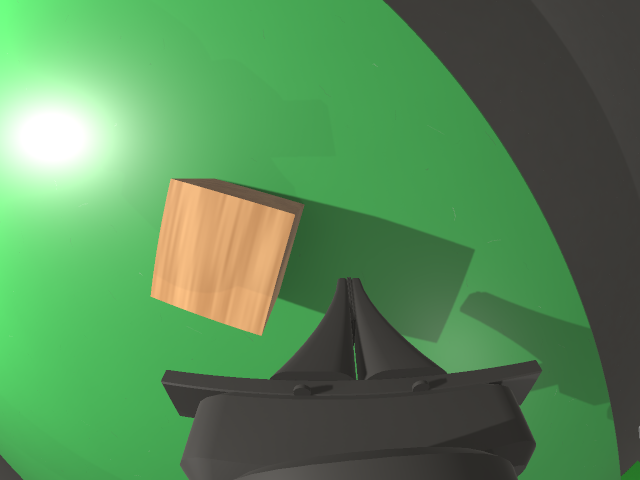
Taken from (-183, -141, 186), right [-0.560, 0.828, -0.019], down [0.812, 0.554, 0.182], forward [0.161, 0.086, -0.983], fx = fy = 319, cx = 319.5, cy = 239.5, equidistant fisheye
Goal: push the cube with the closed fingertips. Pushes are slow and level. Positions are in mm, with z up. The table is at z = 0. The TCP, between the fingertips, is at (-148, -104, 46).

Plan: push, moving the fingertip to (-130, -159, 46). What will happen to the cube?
It slides along with almost no turn.
